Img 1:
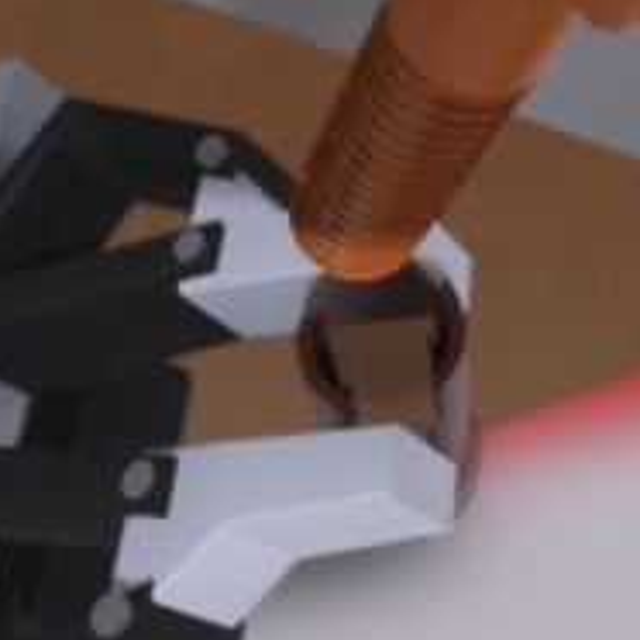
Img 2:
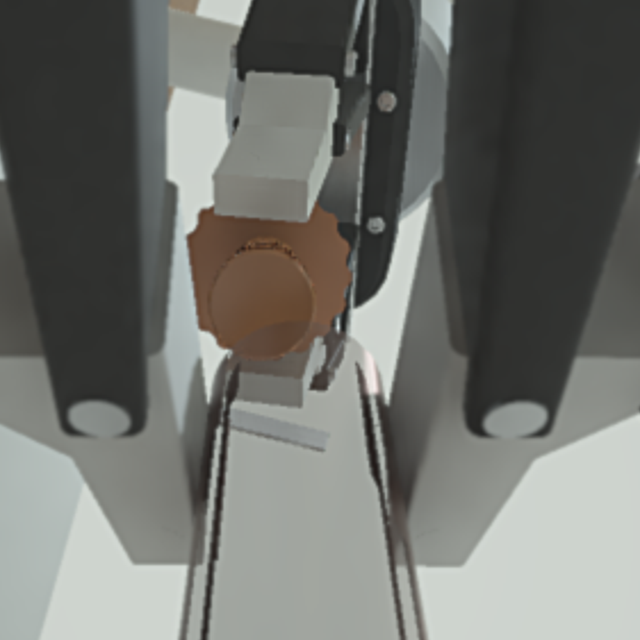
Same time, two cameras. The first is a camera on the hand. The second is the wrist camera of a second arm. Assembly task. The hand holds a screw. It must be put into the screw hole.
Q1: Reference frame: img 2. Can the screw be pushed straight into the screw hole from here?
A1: No. Swing the screw's tail end 19.3 deg towards the camera, pivoting on its leading end. Shift the screw 4.7 mm right and 1.8 mm away from the camera. Then push it straight in.
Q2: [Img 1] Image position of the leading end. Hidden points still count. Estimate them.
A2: [355, 217]
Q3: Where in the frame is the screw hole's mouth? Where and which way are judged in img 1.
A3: [381, 332]
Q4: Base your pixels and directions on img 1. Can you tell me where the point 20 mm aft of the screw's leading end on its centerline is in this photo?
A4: [404, 134]
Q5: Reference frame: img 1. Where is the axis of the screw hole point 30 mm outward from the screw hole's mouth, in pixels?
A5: [361, 226]
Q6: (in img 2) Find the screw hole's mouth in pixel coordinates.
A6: [297, 400]
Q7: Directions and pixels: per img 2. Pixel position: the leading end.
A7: [262, 306]
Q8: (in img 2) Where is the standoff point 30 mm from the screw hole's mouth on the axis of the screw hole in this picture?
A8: [294, 296]
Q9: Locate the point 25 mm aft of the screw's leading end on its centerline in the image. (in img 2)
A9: [263, 291]
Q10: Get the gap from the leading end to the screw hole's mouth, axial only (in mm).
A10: 22.4
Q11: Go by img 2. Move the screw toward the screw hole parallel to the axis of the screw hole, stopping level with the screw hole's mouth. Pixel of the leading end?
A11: [258, 387]
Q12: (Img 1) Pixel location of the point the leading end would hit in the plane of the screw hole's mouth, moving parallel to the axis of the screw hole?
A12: [370, 295]
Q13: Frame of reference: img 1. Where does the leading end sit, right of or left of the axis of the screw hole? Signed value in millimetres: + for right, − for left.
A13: -0.5
